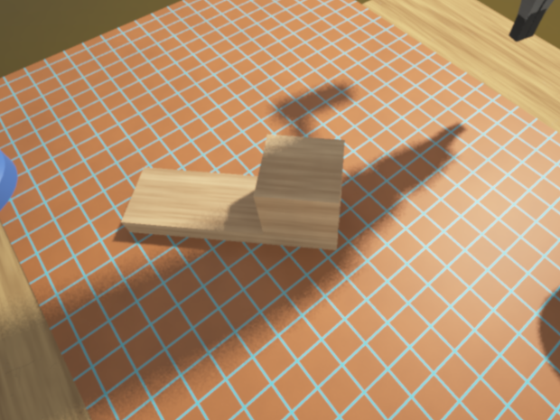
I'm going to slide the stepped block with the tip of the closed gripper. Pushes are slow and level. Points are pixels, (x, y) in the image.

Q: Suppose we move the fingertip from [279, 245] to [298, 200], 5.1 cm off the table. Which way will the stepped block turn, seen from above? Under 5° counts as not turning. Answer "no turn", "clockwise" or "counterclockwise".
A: counterclockwise
